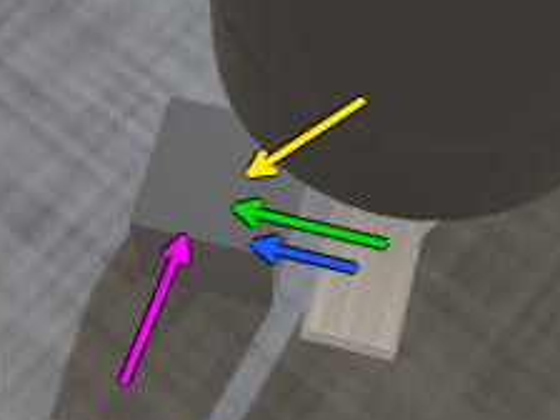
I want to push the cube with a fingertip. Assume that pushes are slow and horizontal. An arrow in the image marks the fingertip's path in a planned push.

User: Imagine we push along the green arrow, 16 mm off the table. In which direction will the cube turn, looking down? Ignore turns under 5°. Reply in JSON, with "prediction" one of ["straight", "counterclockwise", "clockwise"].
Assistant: {"prediction": "straight"}
